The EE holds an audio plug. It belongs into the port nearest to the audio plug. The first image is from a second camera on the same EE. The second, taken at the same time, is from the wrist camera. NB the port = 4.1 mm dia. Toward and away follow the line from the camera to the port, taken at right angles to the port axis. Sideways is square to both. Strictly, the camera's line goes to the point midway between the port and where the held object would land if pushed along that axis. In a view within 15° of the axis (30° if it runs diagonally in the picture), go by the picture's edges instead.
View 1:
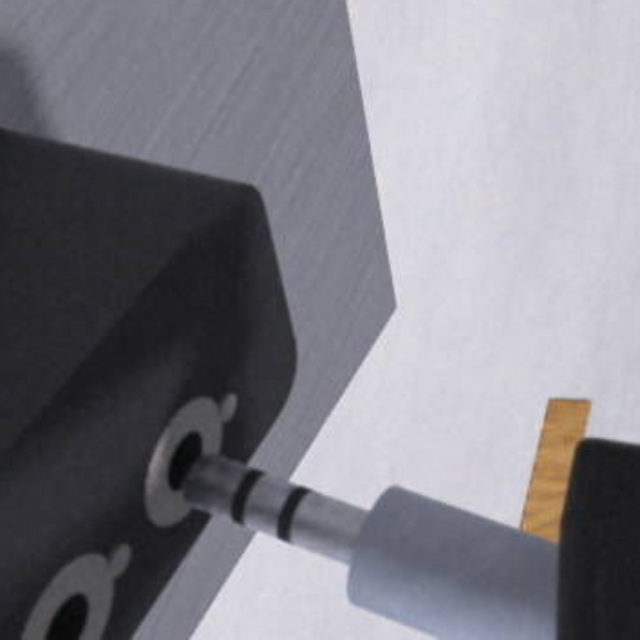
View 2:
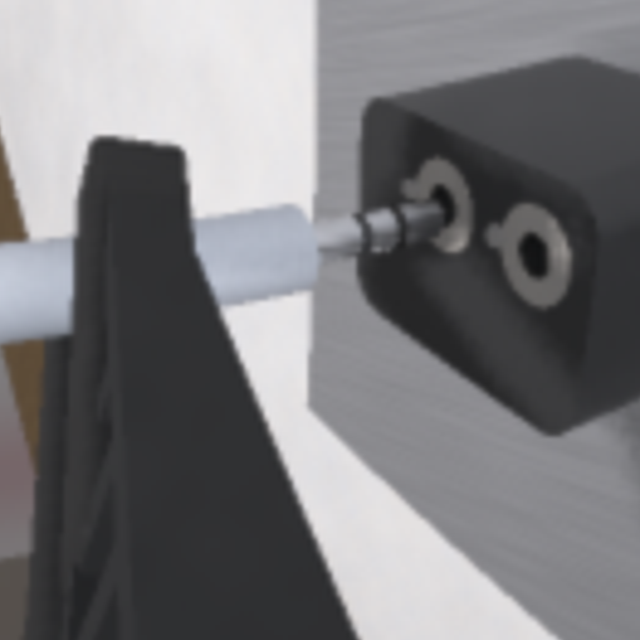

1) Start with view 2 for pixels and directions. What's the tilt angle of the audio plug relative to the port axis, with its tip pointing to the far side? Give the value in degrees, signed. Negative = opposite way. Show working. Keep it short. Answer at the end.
Tip at (436, 217)
30 mm back along its center line: (106, 279)
If it were straight, that would be at (103, 292)
The difference has a component of 4.8 px to the near side
At about 3.7 px/mm, that's 4.8 / 3.7 = 1.3 mm
Its rear end leans asin(1.3 / 30) = 2° that way, so its tip points to the far side
So: 2

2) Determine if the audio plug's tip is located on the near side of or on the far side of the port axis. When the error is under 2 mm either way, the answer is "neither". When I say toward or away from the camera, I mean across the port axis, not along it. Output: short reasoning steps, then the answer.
View 2: tip at (436, 217), port at (443, 205)
View 1: tip at (192, 475), port at (185, 460)
Let g be the gap along the axis, d the offset away from view 2's camera, and s the offset downward in view 2
s ≈ 0.9 mm
In view 2 it looks 0.8 mm out along the axis: 0.84 g + 0.54 d = 0.8
In view 1 it looks 0.7 mm across the axis (down is positive): -1.0 d - 0.04 s = 0.7
Solving: g = 1.4 mm, d = -0.7 mm
So: neither

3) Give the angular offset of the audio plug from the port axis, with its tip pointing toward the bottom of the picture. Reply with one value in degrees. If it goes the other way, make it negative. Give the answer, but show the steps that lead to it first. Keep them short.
Tip at (436, 217)
30 mm back along its center line: (106, 279)
If it were straight, that would be at (103, 292)
The difference has a component of 11.9 px toward the top of the picture
At about 12.83 px/mm, that's 11.9 / 12.83 = 0.9 mm
Its rear end leans asin(0.9 / 30) = 2° that way, so its tip points toward the bottom of the picture
So: 2
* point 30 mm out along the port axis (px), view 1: (596, 588)
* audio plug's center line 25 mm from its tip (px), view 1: (533, 603)
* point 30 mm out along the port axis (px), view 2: (117, 278)
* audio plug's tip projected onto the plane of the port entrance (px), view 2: (450, 213)
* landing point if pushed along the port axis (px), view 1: (174, 470)

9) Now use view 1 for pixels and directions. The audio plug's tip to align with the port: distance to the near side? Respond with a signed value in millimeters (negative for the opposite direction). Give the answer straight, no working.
-0.9

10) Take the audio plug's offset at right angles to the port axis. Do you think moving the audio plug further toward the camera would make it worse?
Yes
